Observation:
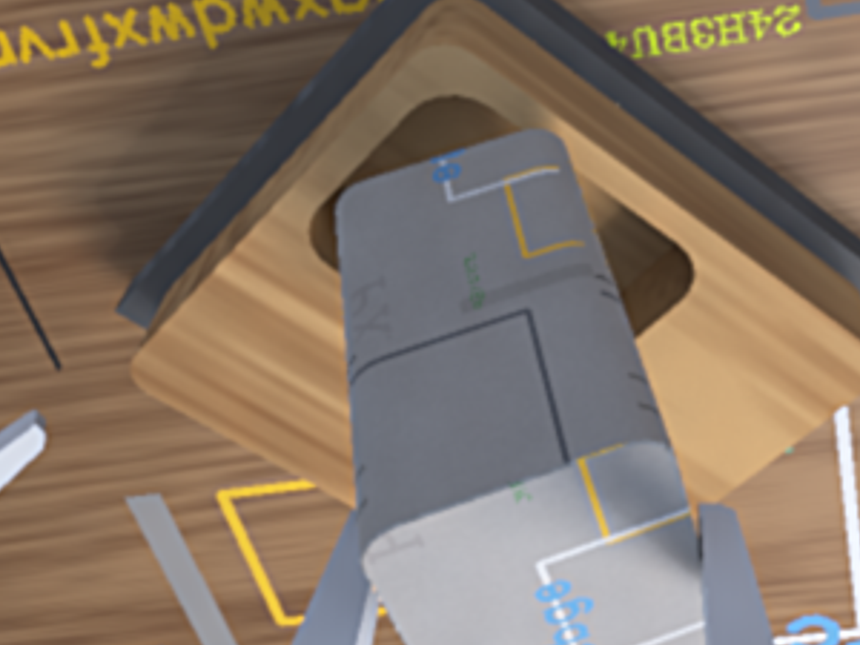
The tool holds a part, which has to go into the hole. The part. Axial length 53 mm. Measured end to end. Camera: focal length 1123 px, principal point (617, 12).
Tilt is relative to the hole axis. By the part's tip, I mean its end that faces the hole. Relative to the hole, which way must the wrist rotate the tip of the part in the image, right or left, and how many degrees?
Right, 15 degrees

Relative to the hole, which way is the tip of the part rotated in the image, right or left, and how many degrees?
Left, 15 degrees

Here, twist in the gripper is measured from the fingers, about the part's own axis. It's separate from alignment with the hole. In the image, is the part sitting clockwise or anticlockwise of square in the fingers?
anticlockwise

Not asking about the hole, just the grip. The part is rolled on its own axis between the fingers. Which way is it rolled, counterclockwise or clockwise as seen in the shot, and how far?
Counterclockwise, 11°

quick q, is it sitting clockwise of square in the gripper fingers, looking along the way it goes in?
no

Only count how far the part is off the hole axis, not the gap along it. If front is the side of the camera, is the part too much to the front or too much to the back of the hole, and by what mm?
Too much to the front, 2 mm.

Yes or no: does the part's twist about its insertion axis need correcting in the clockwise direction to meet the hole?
No

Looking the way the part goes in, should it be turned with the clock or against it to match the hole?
Against it

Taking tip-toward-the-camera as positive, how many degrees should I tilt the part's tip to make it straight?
-2 degrees

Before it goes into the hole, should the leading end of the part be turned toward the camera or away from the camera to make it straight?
away

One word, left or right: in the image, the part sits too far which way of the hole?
left

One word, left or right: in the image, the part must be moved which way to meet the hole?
right

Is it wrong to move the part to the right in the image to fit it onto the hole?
No
